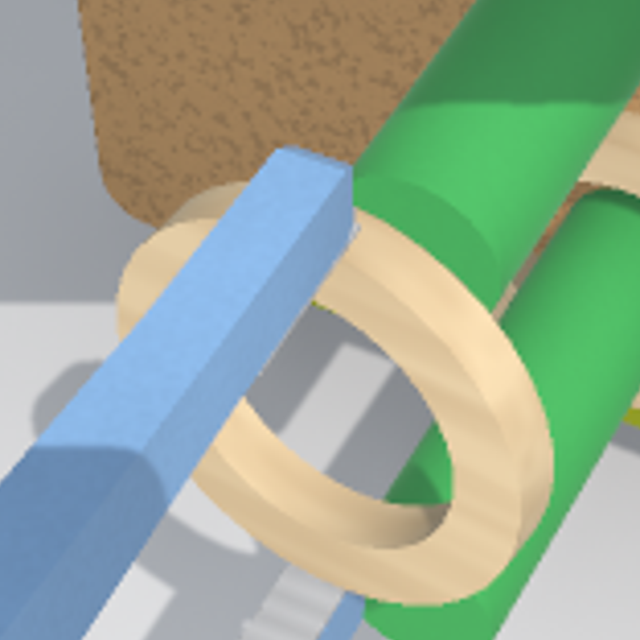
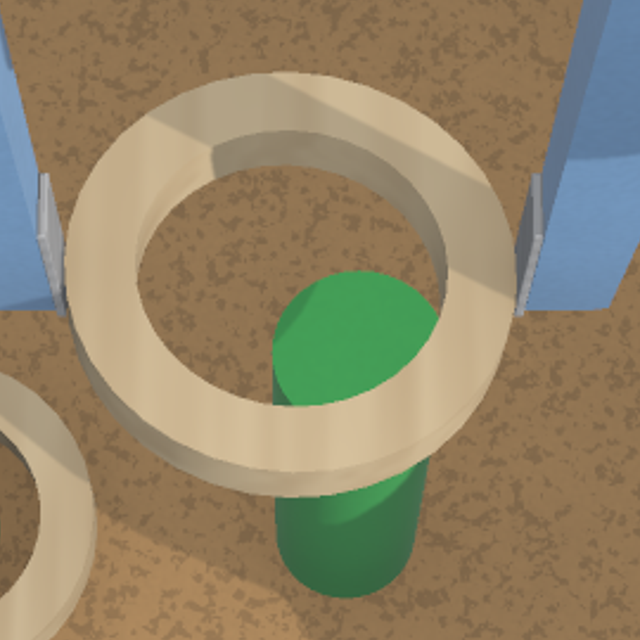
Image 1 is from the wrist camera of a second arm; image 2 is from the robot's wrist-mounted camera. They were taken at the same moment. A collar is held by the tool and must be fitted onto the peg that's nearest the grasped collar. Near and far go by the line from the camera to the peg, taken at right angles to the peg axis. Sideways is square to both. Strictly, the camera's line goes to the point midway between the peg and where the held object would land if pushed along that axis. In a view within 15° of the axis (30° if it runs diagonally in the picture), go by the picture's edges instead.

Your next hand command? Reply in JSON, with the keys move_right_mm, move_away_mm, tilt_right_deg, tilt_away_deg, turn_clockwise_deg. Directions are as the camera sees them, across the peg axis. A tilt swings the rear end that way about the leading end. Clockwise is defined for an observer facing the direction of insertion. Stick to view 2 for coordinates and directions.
{"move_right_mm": 5.9, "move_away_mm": -0.9, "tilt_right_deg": -3, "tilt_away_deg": -5, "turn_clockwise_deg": 0}

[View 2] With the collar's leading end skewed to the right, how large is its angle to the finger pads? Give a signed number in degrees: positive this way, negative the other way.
-3.3
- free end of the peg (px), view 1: (411, 253)
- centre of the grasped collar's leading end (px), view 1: (347, 377)
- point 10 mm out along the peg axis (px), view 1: (347, 345)
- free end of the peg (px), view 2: (359, 351)
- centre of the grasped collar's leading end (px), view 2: (288, 297)
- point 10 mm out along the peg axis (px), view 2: (363, 300)
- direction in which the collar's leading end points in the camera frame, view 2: [-0.06, 0.33, 0.94]
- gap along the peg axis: 8.2 mm
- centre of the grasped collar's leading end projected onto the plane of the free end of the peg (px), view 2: (288, 338)
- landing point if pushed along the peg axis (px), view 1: (398, 303)

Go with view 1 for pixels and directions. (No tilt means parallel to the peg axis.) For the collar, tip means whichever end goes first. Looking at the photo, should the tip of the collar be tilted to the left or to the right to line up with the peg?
To the left.
